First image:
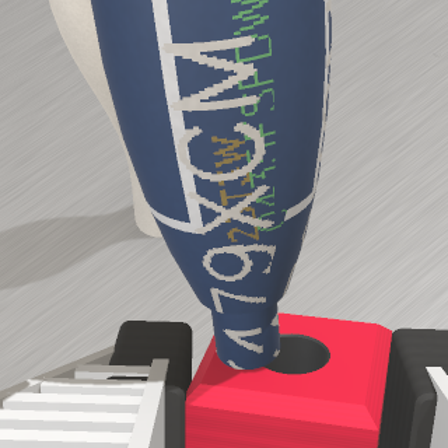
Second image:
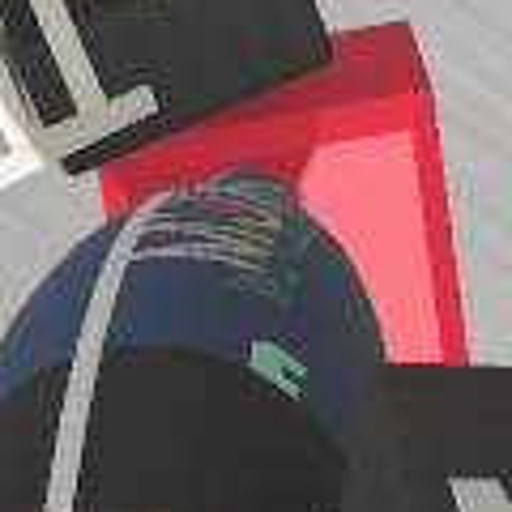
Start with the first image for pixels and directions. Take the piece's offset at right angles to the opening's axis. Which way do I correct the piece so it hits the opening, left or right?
right
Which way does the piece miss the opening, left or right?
left
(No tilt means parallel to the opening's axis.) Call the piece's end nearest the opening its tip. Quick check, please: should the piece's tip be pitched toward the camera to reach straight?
Yes
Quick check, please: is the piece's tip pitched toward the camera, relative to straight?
No
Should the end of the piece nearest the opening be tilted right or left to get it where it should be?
left
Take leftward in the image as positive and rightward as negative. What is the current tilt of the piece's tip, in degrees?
-5.4°
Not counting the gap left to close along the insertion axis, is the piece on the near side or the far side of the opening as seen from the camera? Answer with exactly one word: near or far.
near
